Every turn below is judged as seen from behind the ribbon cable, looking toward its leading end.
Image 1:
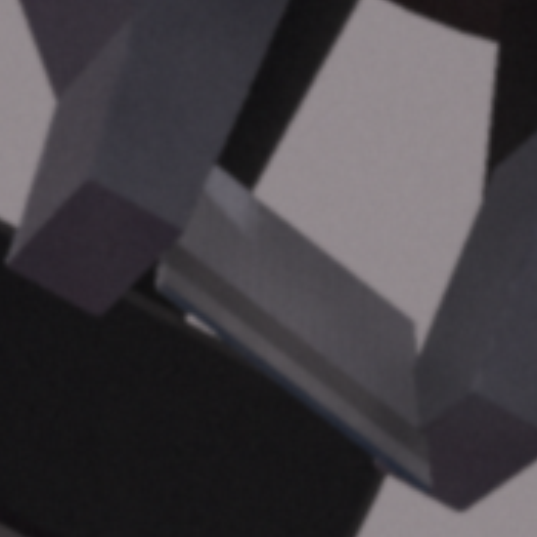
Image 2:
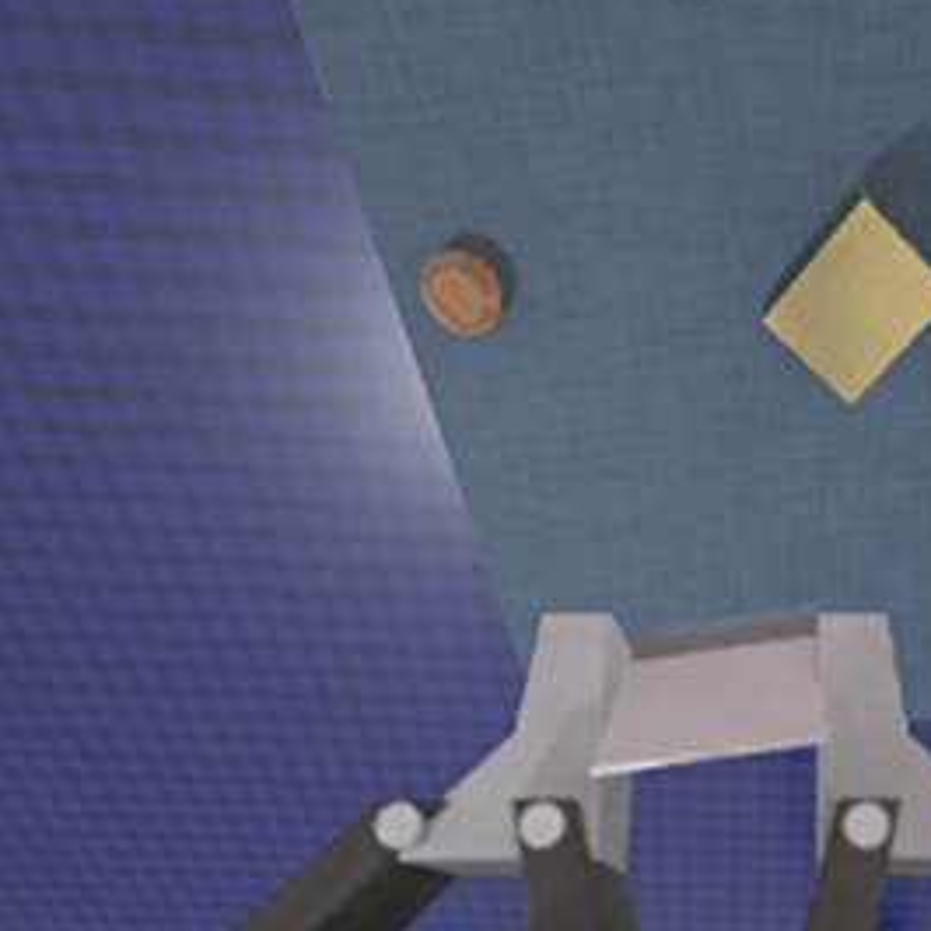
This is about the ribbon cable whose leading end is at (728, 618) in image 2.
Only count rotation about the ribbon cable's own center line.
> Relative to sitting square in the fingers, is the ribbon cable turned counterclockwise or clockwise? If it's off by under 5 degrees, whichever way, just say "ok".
counterclockwise
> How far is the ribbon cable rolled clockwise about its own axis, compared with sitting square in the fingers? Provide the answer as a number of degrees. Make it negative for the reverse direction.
-9
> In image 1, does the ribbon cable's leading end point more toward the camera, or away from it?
toward
